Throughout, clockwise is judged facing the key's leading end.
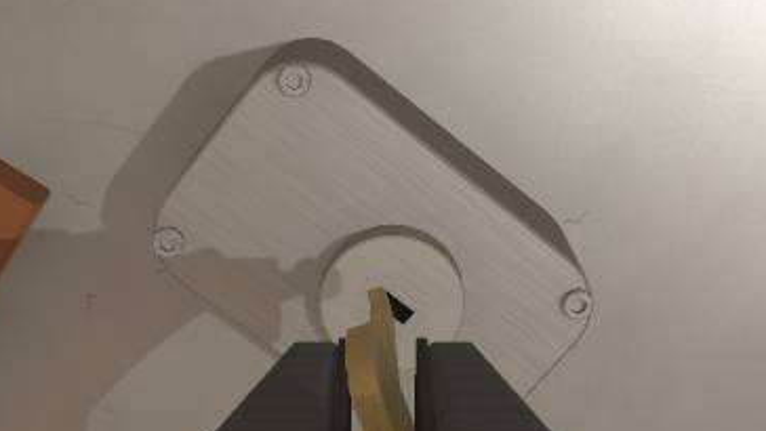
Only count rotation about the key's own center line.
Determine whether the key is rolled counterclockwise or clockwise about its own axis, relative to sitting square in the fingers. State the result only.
clockwise
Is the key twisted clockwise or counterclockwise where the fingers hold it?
clockwise
